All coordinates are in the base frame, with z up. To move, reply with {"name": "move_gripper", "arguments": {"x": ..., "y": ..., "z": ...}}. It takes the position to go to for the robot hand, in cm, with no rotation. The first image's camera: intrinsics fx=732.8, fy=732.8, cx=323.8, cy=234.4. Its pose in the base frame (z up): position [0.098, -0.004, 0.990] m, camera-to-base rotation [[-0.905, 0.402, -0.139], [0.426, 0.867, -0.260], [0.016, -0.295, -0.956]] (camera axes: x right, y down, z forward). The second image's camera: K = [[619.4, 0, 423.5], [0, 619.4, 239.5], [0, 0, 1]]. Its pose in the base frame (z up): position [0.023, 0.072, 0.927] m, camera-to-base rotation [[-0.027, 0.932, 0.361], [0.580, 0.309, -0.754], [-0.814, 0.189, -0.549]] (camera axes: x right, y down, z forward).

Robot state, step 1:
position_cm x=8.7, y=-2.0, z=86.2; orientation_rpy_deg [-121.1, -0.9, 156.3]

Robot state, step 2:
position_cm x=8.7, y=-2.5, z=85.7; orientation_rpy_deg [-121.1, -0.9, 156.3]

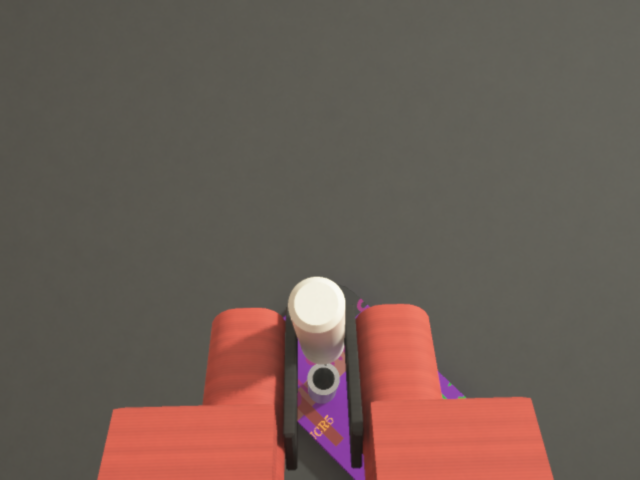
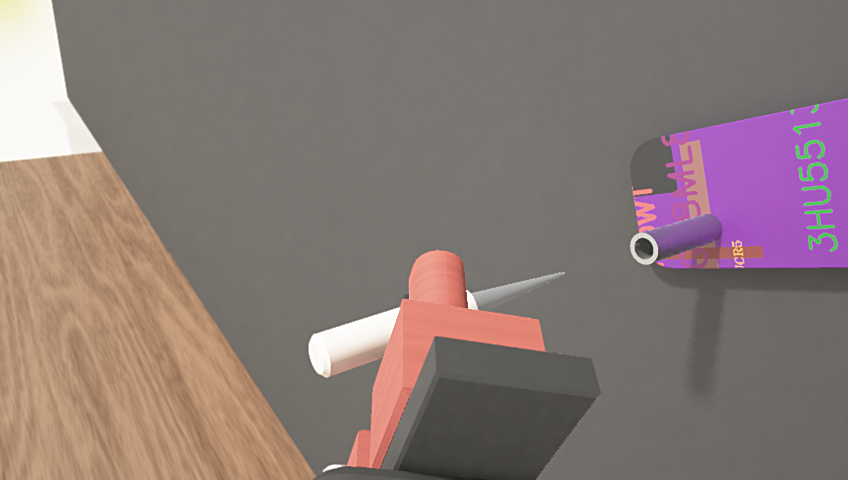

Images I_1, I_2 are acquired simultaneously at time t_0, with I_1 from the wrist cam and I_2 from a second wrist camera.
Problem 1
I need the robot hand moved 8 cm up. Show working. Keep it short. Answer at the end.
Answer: Now at x=8.7, y=-2.5, z=85.7
Move by x=0.0, y=0.0, z=8.0
x: 8.7 + 0.0 = 8.7
y: -2.5 + 0.0 = -2.5
z: 85.7 + 8.0 = 93.7
Final answer: {"name": "move_gripper", "arguments": {"x": 8.7, "y": -2.5, "z": 93.7}}
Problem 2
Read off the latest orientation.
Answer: [-121.1, -0.9, 156.3]
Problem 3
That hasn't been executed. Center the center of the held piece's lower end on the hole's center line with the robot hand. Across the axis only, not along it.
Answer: {"name": "move_gripper", "arguments": {"x": 8.7, "y": -2.5, "z": 85.7}}
